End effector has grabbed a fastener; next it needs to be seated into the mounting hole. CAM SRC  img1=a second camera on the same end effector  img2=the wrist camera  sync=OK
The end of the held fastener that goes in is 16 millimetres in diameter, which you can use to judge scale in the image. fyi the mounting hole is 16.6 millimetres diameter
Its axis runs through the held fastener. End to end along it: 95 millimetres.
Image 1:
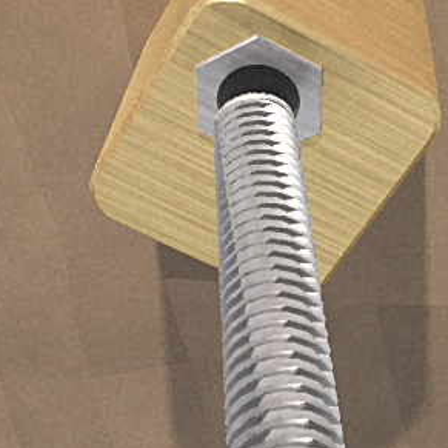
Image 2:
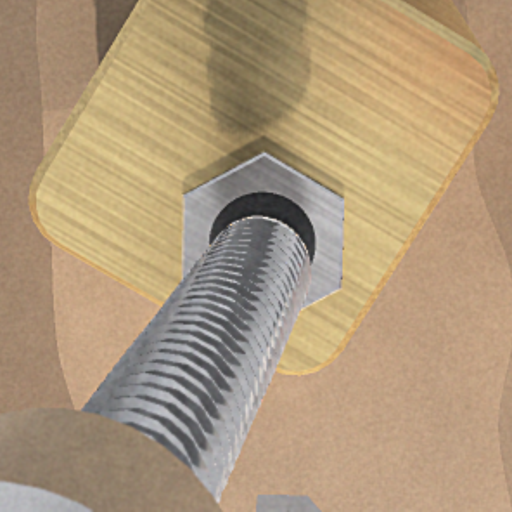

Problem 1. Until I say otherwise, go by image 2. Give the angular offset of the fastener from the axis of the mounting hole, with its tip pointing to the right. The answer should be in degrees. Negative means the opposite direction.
9

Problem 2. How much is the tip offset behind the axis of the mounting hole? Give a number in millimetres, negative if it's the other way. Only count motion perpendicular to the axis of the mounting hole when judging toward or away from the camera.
0.0

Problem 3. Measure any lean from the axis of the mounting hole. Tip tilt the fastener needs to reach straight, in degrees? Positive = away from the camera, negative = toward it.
-6°

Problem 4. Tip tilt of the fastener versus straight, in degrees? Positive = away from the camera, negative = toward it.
+6°
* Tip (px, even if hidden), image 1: (254, 123)
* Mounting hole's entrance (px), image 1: (258, 101)
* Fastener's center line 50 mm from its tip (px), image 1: (274, 329)
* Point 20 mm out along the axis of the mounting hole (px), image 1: (248, 157)
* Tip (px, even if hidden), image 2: (259, 267)
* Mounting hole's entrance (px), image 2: (262, 243)
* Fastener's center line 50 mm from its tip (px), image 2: (170, 419)
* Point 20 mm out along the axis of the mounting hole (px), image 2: (256, 303)
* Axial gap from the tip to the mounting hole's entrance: 8.6 mm
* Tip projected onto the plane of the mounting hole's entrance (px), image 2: (262, 243)
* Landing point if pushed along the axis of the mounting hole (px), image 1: (258, 101)

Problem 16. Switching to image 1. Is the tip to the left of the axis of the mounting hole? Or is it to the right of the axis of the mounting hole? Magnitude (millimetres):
0.0 mm

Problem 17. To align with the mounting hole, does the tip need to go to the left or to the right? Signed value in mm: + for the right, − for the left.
0.0

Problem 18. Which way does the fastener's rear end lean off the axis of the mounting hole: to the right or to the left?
Right
